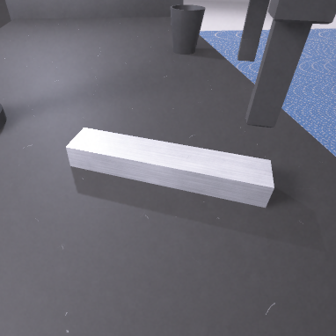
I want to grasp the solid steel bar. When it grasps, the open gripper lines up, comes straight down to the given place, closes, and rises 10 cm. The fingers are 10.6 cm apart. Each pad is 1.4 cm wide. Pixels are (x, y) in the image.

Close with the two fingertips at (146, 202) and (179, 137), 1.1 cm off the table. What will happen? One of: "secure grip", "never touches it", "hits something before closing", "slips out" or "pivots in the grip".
secure grip
